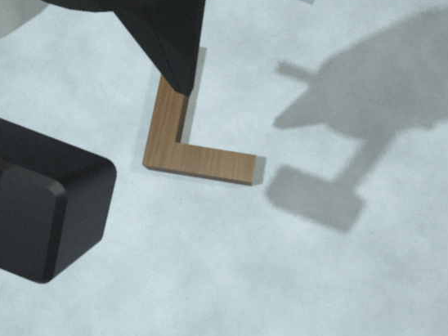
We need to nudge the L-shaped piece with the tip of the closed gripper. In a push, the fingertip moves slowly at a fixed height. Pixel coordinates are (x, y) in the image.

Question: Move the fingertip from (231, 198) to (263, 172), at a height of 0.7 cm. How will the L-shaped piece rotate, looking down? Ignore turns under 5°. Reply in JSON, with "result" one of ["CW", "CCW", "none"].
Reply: {"result": "CCW"}

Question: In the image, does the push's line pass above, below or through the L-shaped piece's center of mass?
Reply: Below it

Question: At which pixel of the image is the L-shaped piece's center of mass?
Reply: (187, 127)
